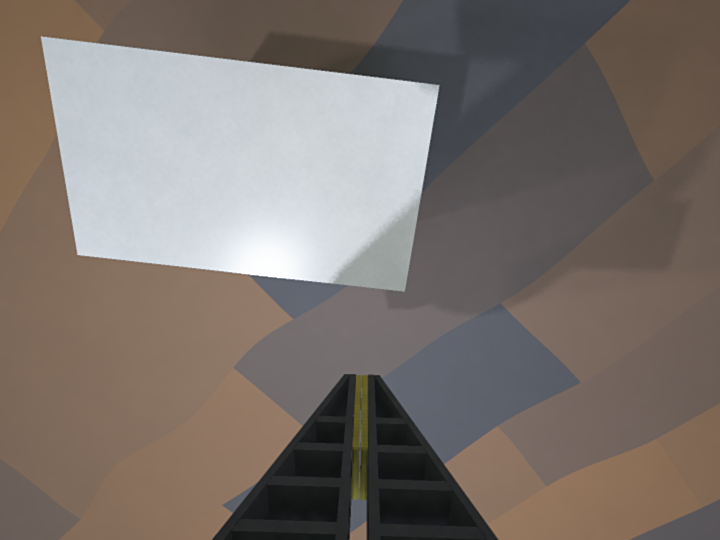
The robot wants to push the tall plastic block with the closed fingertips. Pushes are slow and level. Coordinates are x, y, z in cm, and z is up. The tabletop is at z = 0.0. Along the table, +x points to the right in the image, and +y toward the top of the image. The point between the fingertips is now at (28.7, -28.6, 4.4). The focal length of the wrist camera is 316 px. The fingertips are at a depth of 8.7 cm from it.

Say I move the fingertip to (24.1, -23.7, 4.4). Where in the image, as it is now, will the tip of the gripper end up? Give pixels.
(163, 215)

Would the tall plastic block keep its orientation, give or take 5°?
No.
